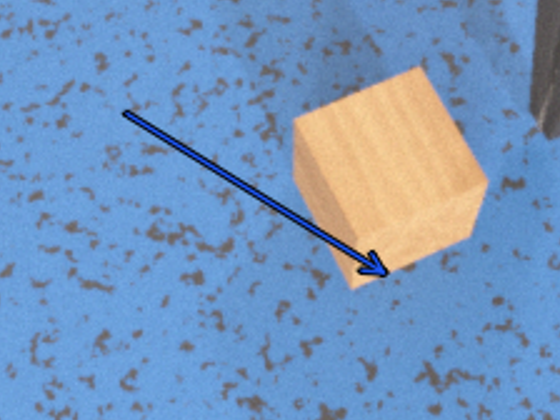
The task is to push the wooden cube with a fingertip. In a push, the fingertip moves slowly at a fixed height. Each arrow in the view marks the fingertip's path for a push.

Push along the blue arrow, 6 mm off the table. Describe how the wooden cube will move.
It slides, and turns counterclockwise by about 20° (seen from above).

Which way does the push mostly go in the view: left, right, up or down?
right
